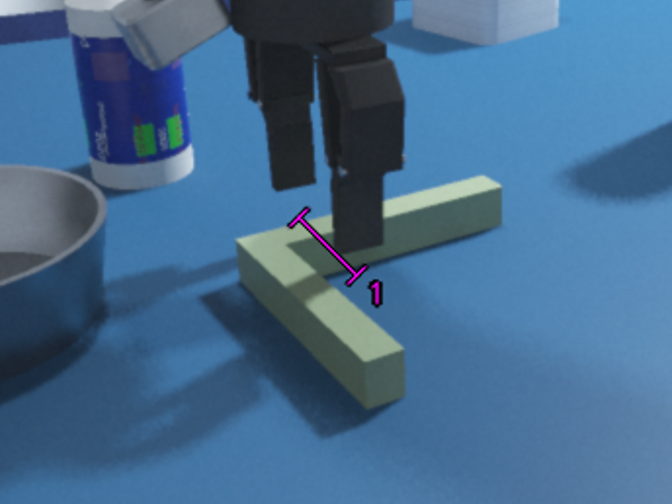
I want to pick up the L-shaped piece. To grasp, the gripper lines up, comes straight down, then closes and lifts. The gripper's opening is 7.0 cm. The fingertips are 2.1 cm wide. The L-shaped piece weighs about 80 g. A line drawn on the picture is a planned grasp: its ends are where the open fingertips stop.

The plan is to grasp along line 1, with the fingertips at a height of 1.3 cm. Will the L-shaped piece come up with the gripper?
Yes
